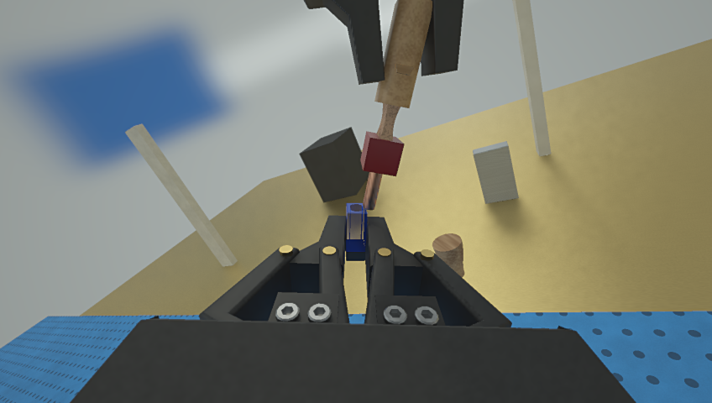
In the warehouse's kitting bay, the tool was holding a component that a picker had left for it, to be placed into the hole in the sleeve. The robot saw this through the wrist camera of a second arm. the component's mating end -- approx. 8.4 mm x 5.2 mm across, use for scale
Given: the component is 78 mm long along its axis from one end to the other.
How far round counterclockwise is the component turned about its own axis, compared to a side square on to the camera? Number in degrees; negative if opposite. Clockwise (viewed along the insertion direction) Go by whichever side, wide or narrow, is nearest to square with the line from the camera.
9
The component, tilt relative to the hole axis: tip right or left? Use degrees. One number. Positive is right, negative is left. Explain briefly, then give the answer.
Tip at [368, 206]
50 mm back along its center line: [394, 88]
If it were straight, that would be at [374, 86]
The difference has a component of 20.4 px right
At about 2.6 px/mm, that's 20.4 / 2.6 = 7.8 mm
Its rear end leans asin(7.8 / 50) = 9° that way, so its tip points left
Final answer: -9
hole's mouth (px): [356, 207]
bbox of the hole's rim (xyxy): [350, 204, 362, 211]
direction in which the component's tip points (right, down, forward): [-0.19, 0.92, 0.35]
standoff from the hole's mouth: 0.5 mm
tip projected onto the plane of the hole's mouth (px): [368, 207]
